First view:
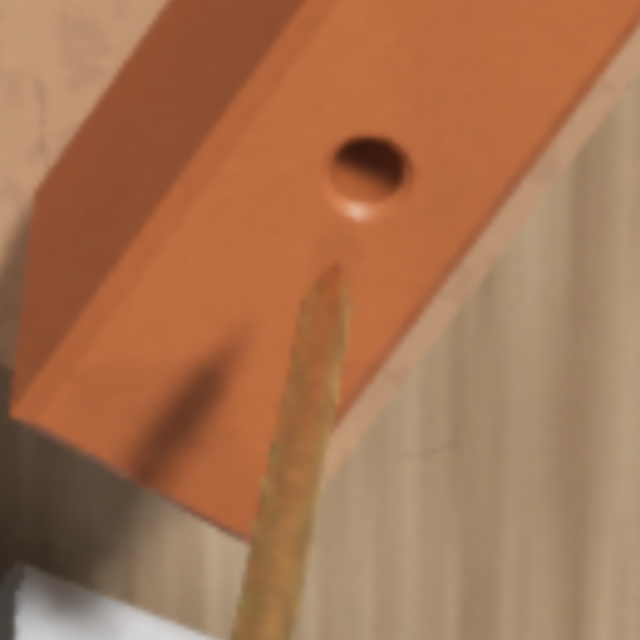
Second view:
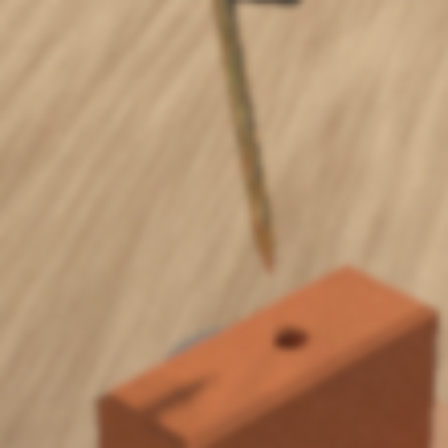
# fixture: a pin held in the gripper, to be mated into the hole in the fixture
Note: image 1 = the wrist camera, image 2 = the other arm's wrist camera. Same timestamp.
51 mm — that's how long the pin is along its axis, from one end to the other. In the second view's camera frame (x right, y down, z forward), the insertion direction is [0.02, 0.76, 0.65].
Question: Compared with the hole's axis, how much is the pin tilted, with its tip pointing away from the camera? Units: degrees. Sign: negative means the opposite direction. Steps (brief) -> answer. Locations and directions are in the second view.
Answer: If it were straight, the pin would be seen about 59° from end-on
It's seen about 63° from end-on
Its tail end leans 63 - 59 = 4° further from the camera, so its tip points nearer to the camera
Final answer: -4
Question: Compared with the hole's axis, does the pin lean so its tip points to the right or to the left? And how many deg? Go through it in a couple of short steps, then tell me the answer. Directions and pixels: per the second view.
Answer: Tip at [271, 273]
30 mm back along its center line: [232, 50]
If it were straight, that would be at [269, 52]
The difference has a component of 37.2 px to the left
At about 8.44 px/mm, that's 37.2 / 8.44 = 4.4 mm
Its tail end leans asin(4.4 / 30) = 8° that way, so its tip points to the right
Final answer: 8 degrees right
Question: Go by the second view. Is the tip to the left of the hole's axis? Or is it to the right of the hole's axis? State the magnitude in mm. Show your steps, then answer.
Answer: Tip at [271, 273], hole at [289, 338]
Gap along the axis ≈ 9.3 mm
Pushed straight in, it lands at [271, 335]
Its miss has a component of 17.4 px to the left
Scale that way ≈ 7.65 px/mm
Offset = 17.4 / 7.65 = 2.3 mm
Final answer: 2.3 mm left
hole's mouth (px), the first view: [367, 176]
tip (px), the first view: [335, 263]
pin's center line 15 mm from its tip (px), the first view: [303, 426]
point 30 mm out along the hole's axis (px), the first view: [406, 510]
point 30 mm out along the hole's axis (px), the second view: [288, 127]
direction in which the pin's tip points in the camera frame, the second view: [0.16, 0.78, 0.60]
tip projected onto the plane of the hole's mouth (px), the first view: [327, 174]
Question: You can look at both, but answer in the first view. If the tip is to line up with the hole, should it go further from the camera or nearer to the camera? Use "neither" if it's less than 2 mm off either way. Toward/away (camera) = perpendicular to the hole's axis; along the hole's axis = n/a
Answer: neither
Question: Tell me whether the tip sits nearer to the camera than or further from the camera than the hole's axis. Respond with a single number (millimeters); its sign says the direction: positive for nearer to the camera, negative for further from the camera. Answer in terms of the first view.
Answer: +0.4
